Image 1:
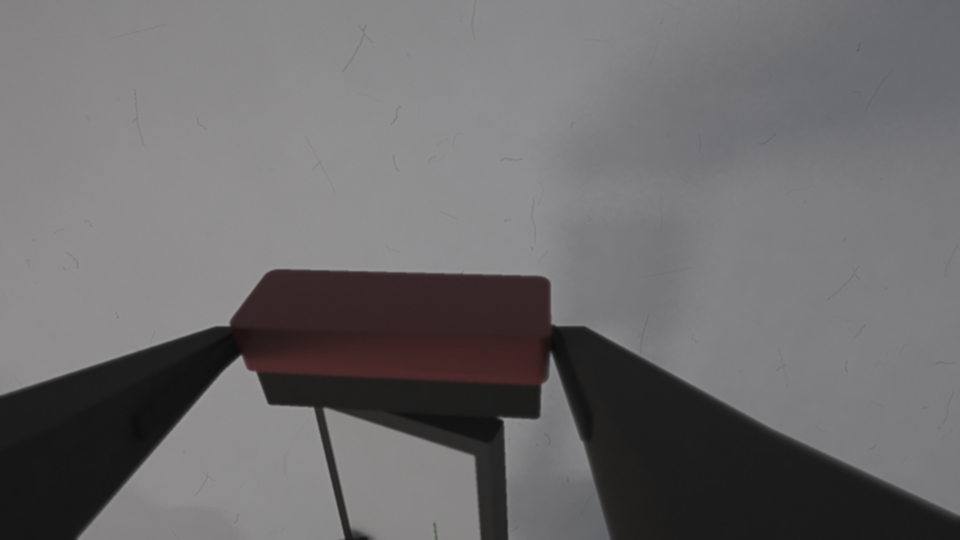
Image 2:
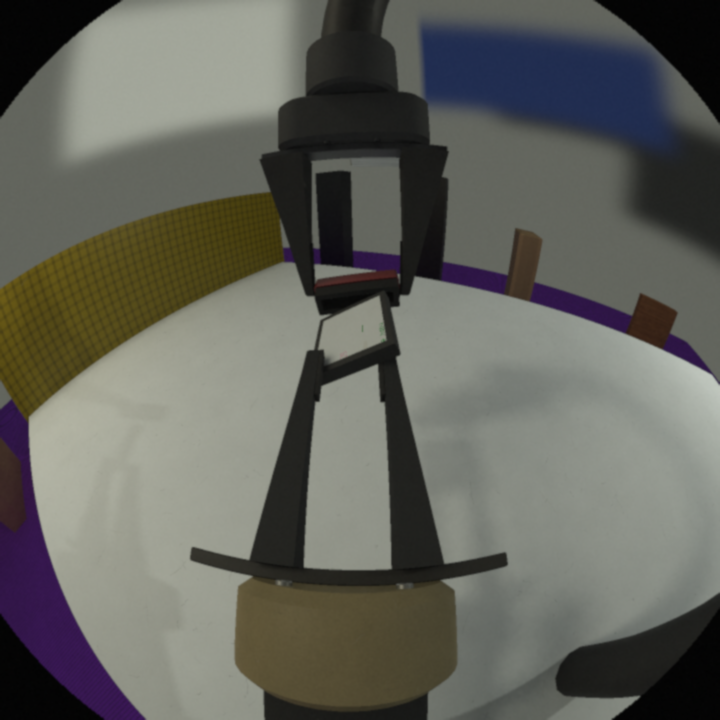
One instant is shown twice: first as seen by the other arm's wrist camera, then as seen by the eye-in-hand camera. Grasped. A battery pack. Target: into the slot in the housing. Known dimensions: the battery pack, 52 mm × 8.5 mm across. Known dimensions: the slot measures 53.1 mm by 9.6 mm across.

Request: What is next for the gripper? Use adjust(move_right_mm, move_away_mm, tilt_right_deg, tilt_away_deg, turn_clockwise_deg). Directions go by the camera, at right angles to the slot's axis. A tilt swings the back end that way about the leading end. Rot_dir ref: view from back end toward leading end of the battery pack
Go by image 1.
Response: adjust(2.4, -2.4, 1, 7, 19)
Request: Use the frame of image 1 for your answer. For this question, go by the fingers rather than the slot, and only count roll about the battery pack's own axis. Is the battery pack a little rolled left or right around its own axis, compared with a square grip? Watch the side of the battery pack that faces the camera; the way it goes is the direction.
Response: Left
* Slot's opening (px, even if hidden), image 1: [407, 382]
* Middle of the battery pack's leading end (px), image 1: [400, 402]
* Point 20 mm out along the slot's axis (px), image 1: [416, 438]
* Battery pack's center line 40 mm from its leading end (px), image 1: [417, 516]
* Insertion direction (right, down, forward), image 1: [-0.04, -0.83, -0.56]
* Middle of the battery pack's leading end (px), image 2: [353, 310]
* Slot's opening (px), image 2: [357, 301]
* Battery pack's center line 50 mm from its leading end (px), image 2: [352, 352]
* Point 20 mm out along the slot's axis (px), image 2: [357, 317]
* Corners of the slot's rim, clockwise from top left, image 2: [320, 300], [393, 291], [394, 302], [323, 310]
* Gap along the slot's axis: 8.7 mm
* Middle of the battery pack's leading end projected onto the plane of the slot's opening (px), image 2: [353, 303]
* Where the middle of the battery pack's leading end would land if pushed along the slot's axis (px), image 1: [396, 377]
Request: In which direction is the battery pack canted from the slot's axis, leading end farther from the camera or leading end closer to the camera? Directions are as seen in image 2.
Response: Farther
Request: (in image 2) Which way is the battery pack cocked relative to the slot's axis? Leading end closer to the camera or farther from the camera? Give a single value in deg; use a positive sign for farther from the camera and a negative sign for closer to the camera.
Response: +7.2
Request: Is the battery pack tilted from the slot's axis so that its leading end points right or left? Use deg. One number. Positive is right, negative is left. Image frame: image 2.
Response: -0.2
